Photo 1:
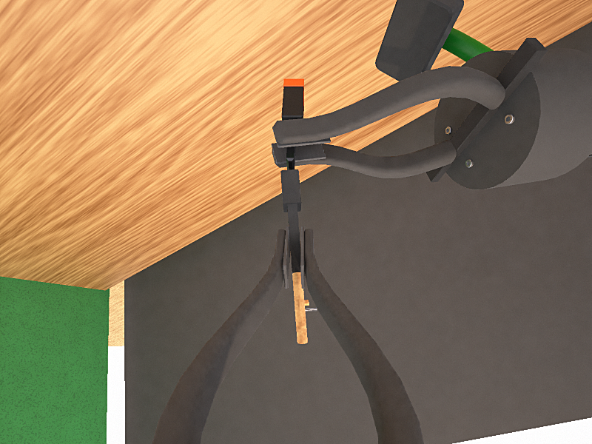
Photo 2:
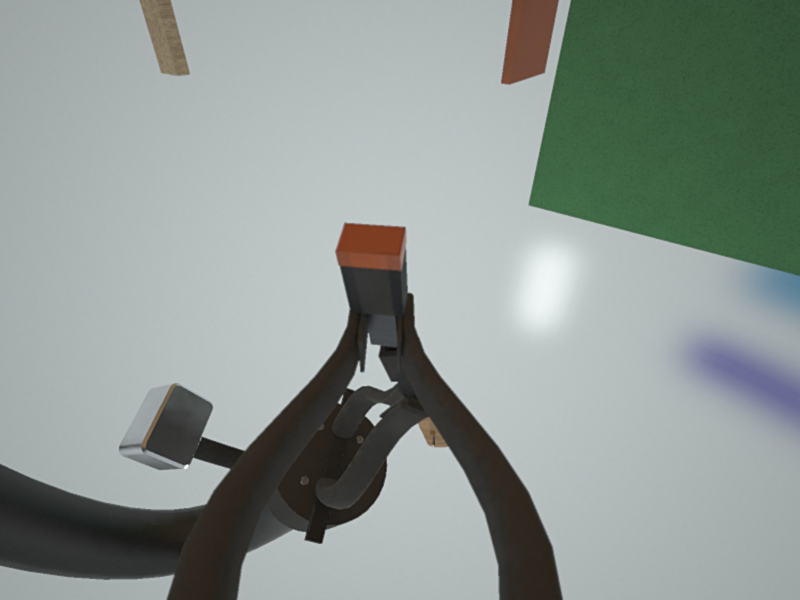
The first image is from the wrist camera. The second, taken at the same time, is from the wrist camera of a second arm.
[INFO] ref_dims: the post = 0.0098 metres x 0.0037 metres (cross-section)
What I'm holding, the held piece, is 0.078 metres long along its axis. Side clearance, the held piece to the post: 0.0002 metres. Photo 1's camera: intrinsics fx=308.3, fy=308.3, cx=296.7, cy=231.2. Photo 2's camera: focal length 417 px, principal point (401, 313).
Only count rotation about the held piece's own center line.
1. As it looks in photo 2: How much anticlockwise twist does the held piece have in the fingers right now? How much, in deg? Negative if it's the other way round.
3
